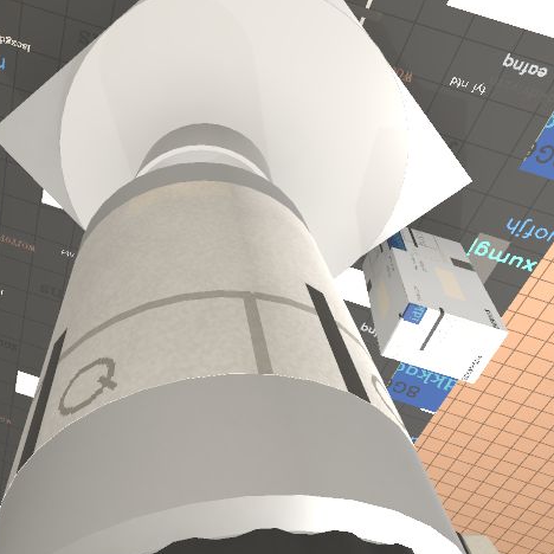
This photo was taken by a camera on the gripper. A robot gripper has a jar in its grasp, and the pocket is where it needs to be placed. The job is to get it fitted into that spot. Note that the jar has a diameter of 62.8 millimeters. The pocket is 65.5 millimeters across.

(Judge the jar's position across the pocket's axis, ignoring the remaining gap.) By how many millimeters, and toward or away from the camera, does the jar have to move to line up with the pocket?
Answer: 24.6 mm away from the camera.
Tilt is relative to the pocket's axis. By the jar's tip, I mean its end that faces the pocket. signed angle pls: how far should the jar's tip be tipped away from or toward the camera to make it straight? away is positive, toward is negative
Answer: +5°
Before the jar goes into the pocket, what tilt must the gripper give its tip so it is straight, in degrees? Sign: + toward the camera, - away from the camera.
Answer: -5°
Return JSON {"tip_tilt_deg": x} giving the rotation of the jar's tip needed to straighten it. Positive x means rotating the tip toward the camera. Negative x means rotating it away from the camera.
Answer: {"tip_tilt_deg": -5}
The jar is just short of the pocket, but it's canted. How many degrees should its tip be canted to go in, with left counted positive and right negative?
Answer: -6°
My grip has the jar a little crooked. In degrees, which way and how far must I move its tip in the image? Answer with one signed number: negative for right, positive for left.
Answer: -6°
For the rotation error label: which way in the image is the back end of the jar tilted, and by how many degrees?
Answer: Right, 6°
